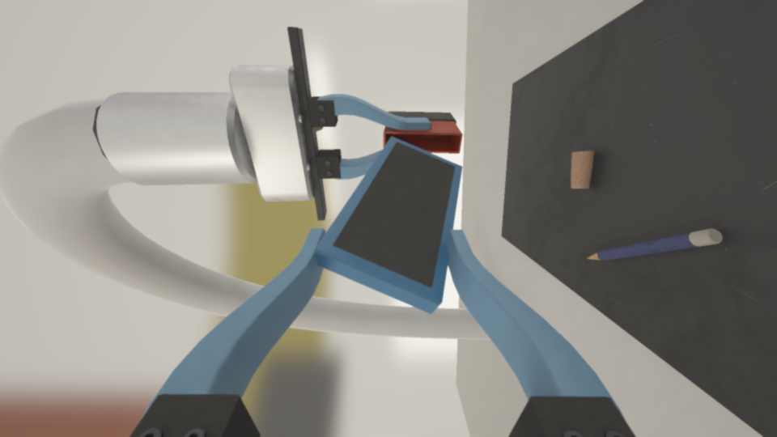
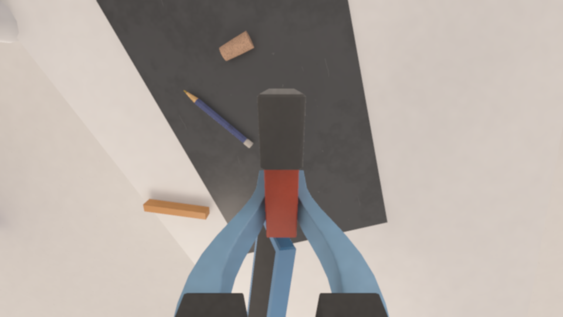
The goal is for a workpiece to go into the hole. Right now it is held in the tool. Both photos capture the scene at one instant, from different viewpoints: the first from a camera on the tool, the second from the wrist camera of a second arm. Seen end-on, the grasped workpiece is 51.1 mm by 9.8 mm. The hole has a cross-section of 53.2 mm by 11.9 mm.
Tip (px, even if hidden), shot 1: (424, 156)
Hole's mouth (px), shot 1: (422, 142)
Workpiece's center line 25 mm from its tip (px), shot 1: (417, 175)
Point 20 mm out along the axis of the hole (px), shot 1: (423, 151)
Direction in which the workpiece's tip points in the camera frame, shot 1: [0.28, -0.62, 0.73]
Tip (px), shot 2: (274, 223)
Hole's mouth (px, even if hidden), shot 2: (281, 203)
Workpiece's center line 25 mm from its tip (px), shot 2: (270, 258)
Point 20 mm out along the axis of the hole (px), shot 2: (281, 229)
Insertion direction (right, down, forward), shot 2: [0.00, -0.93, -0.37]
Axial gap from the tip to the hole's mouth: 17 mm
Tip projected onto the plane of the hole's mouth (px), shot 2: (274, 202)
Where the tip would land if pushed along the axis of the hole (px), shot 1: (423, 148)
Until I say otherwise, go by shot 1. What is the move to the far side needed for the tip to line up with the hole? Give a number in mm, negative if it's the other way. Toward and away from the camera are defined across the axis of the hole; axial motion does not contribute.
-5
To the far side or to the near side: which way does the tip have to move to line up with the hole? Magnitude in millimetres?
5 mm to the near side
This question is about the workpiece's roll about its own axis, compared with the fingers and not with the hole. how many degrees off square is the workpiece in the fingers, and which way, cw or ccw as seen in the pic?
16° cw
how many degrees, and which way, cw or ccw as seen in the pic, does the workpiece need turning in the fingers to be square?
16° ccw
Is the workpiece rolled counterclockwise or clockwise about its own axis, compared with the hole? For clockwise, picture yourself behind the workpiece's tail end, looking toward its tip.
Clockwise
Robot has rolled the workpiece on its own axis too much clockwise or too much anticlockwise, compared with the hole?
clockwise
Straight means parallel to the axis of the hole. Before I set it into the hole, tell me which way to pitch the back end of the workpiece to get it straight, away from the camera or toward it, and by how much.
Toward the camera by 4°
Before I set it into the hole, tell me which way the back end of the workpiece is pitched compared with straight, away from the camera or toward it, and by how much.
Away from the camera by 4°
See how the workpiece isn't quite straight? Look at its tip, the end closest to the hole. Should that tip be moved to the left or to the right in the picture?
Left
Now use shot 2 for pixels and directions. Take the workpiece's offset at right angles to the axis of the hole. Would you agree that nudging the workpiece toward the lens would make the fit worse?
No
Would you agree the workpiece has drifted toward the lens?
No
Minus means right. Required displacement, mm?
-4 mm
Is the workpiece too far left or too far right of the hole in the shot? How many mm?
Left, 4 mm
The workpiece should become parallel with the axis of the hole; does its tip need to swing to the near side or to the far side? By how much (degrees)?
13° to the near side
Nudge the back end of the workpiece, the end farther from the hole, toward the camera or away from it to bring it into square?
Away from it
